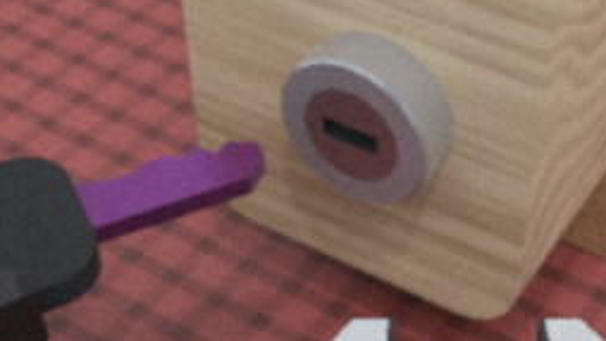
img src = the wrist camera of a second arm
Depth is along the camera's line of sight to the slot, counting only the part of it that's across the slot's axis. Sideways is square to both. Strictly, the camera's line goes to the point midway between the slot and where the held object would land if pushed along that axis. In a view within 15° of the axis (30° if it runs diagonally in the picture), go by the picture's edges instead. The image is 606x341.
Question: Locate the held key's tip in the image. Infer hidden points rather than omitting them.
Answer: (261, 156)
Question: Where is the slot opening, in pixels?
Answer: (350, 136)
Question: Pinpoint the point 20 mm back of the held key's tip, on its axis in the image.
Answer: (97, 209)
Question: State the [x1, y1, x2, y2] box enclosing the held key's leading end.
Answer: [257, 142, 266, 171]
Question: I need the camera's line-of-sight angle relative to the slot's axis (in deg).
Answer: 50
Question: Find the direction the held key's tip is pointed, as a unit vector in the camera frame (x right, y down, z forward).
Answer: [0.89, -0.32, 0.33]
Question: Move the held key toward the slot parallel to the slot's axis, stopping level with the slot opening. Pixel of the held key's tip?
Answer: (313, 106)
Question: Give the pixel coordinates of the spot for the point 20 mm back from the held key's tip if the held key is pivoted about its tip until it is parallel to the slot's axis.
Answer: (154, 260)
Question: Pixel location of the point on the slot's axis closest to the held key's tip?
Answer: (300, 187)
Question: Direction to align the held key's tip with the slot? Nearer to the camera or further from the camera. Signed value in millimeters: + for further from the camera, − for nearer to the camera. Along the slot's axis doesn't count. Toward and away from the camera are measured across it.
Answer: -1.1
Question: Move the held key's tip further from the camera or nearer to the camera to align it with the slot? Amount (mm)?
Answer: 1.1 mm nearer
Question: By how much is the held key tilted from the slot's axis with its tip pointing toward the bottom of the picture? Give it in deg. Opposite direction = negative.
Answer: 26
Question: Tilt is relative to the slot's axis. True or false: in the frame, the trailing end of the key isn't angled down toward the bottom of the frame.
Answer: True
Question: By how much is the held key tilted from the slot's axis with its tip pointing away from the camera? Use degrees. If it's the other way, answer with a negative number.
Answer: -22
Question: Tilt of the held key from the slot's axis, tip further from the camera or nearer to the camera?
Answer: nearer
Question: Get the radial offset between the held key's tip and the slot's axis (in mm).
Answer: 5.9
